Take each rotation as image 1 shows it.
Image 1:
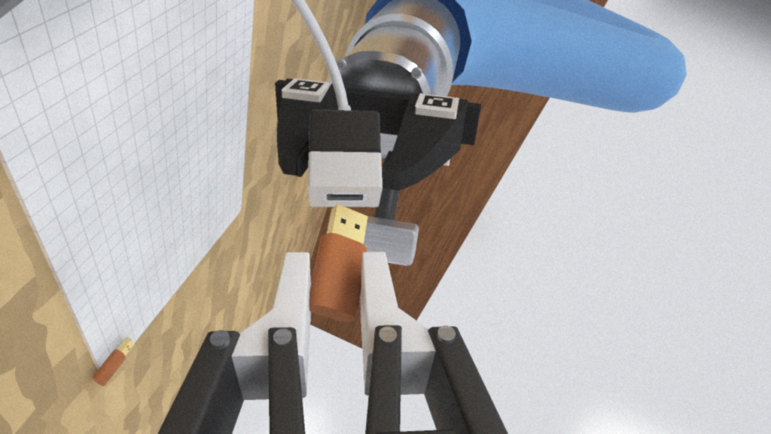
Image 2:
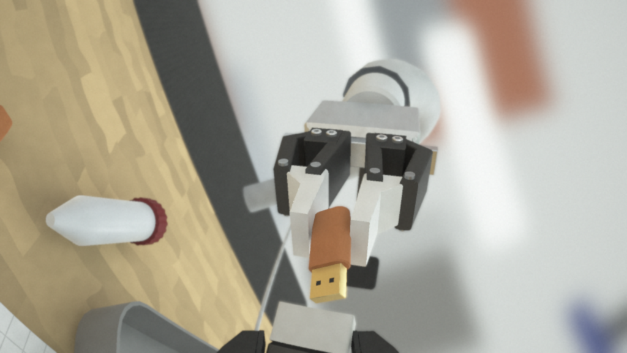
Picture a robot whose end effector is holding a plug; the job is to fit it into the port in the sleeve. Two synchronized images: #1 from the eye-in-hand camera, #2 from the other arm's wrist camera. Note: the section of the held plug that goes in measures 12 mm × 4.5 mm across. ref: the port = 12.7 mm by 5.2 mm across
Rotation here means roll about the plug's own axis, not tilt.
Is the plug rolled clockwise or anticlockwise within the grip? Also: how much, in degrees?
clockwise, 26 degrees
